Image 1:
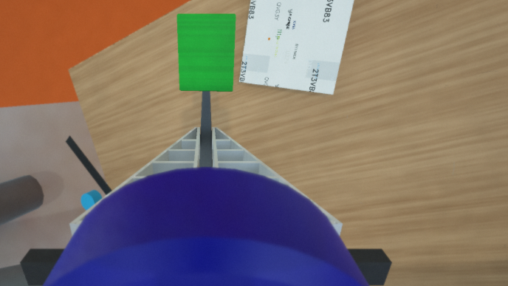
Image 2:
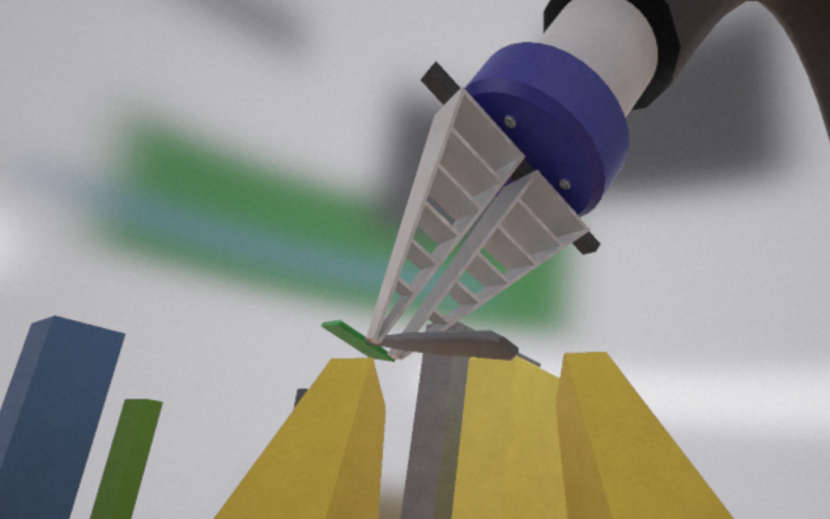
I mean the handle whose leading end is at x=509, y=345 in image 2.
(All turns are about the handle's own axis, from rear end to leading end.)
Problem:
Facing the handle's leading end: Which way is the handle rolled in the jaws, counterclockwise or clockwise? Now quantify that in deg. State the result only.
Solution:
counterclockwise, 4.3 deg
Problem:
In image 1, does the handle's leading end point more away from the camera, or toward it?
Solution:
away
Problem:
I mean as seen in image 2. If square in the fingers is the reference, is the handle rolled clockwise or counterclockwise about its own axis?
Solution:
counterclockwise
